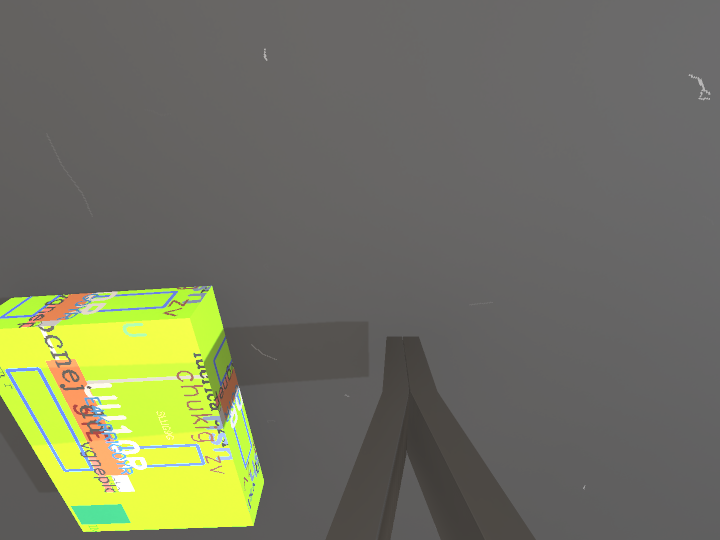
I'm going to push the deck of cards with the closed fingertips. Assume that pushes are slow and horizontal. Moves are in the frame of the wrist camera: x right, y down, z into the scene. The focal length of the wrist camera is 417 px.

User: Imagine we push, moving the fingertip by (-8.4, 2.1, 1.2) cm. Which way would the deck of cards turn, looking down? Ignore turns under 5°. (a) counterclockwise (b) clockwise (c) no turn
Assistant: c
